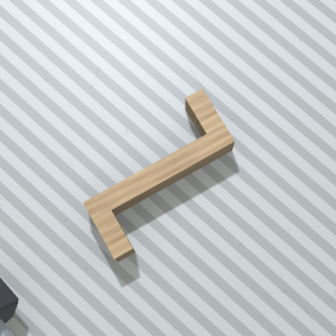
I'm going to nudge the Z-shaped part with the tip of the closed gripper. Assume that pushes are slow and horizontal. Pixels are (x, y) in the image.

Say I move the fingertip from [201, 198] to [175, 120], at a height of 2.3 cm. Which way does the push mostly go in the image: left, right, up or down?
up

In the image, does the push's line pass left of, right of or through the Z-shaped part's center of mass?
Right of it

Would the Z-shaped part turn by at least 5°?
Yes.
